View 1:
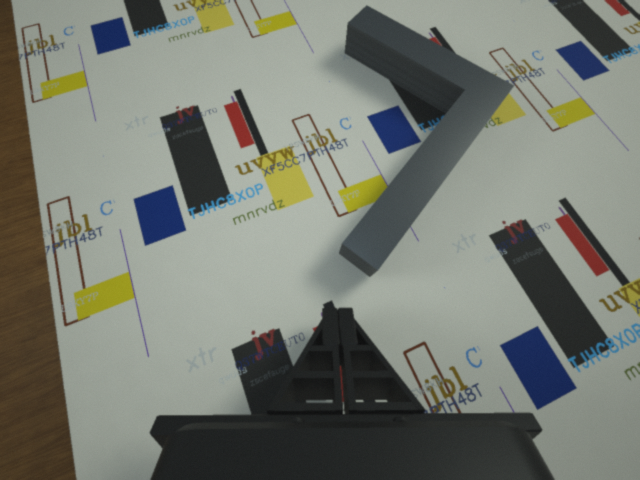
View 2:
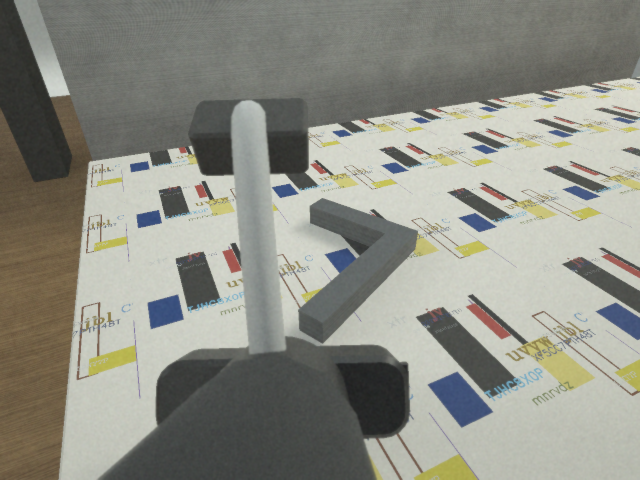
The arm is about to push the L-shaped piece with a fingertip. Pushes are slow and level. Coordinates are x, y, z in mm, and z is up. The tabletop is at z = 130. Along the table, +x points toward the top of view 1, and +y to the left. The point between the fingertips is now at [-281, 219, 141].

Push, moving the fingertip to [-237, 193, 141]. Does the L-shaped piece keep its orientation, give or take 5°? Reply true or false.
true

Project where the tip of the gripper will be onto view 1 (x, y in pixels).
[382, 237]

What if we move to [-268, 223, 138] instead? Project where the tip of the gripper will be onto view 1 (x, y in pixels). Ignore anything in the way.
[328, 292]

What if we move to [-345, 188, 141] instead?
[409, 465]
